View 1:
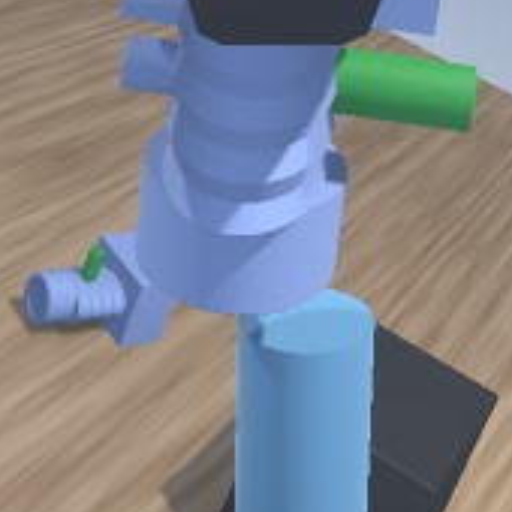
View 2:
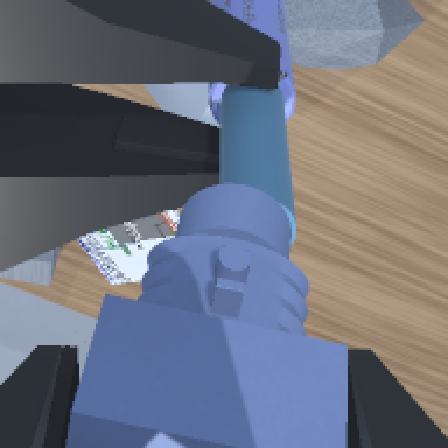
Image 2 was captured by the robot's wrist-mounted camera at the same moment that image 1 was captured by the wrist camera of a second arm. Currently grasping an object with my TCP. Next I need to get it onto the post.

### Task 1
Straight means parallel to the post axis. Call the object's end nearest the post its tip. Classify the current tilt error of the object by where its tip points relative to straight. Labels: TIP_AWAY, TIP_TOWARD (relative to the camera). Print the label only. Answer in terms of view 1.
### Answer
TIP_AWAY
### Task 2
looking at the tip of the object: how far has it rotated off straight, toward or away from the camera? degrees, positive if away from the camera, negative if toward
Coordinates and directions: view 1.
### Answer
+6°
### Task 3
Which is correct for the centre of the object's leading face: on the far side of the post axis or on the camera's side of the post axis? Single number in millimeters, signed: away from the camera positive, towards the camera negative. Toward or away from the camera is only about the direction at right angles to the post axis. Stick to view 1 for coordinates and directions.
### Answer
-3.8
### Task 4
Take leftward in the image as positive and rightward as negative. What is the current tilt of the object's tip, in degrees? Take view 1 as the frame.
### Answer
5°
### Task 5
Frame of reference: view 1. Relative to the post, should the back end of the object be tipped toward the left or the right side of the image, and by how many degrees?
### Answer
Toward the left side, 5 degrees
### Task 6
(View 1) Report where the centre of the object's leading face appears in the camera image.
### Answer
(234, 258)
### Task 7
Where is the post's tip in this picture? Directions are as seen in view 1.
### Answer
(306, 318)
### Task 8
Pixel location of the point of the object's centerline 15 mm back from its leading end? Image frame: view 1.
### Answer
(257, 75)
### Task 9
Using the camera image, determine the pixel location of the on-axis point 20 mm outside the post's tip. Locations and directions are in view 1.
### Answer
(313, 74)
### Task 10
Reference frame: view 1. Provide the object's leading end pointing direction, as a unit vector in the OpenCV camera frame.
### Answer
[-0.13, 0.94, 0.32]
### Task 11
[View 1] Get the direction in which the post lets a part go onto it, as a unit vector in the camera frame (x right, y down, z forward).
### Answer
[-0.03, 0.98, 0.22]
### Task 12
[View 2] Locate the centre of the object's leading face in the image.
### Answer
(235, 227)
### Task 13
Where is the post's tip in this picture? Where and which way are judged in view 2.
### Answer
(258, 230)
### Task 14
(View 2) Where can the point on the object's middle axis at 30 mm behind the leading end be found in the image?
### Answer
(204, 429)
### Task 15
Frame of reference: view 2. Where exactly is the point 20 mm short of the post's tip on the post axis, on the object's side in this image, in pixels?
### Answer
(263, 337)
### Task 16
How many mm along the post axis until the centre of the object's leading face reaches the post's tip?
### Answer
6.8 mm
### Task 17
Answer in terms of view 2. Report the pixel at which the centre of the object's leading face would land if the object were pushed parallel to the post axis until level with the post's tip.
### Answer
(234, 195)
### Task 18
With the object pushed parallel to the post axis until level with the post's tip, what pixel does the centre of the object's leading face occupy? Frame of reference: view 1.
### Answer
(233, 342)
